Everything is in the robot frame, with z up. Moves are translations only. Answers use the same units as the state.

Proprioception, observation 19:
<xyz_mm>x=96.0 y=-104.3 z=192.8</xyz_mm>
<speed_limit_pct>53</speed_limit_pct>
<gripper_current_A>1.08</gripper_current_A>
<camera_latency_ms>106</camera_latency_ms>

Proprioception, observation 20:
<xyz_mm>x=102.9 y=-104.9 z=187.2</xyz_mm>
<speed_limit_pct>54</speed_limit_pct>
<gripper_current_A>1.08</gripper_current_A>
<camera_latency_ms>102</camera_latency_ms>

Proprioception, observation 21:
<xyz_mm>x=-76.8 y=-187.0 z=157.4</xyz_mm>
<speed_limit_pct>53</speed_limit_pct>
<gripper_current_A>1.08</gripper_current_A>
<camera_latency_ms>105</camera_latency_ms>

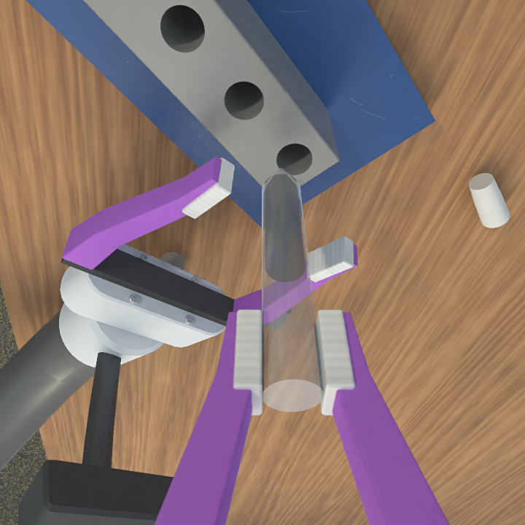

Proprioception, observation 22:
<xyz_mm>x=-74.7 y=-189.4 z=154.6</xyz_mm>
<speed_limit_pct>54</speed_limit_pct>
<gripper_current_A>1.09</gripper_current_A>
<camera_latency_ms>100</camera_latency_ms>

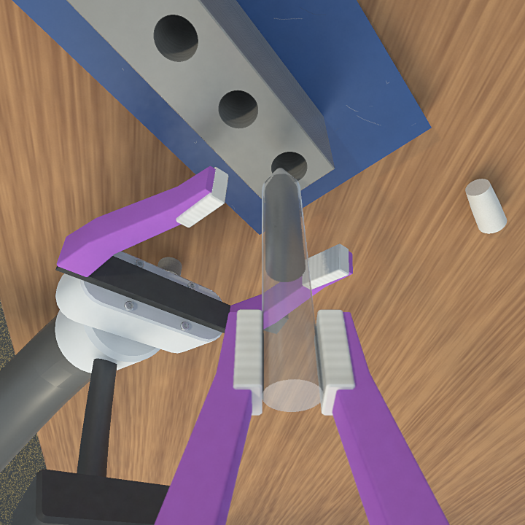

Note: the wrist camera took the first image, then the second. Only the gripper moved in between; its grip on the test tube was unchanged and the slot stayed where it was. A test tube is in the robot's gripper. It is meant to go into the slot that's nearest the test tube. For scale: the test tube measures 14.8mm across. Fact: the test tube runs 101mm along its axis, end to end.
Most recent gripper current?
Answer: 1.09 A
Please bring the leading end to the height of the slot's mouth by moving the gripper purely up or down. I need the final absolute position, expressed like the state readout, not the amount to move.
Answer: x=-74.7 y=-189.4 z=145.0
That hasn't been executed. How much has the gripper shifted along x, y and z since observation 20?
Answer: x=-177.6 y=-84.5 z=-32.6
